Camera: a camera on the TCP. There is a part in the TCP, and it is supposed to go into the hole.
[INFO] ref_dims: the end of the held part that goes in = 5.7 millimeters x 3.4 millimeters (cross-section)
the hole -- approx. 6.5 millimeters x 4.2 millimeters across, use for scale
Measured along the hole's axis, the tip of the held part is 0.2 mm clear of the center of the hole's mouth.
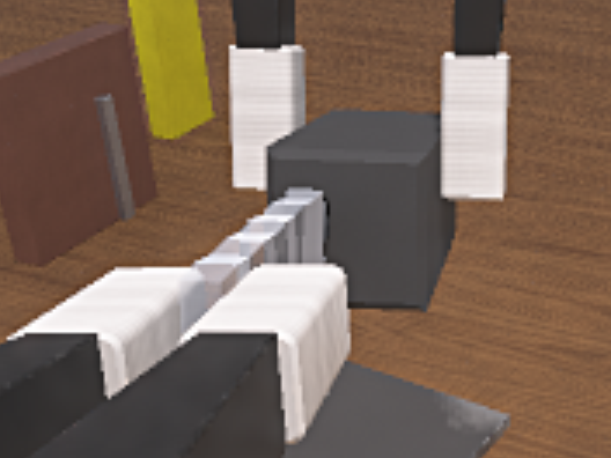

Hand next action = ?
It's lined up and straight, so guide it straight in.
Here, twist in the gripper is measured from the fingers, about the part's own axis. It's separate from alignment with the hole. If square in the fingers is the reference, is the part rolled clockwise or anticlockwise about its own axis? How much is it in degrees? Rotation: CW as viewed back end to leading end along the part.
Clockwise, 3°
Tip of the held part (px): [315, 219]
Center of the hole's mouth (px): [314, 218]
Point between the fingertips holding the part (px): [231, 313]
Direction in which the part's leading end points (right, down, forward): [0.03, -0.29, 0.96]
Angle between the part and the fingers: 0°
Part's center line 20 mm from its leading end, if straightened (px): [279, 254]
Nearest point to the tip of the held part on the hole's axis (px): [314, 218]
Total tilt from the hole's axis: 0°
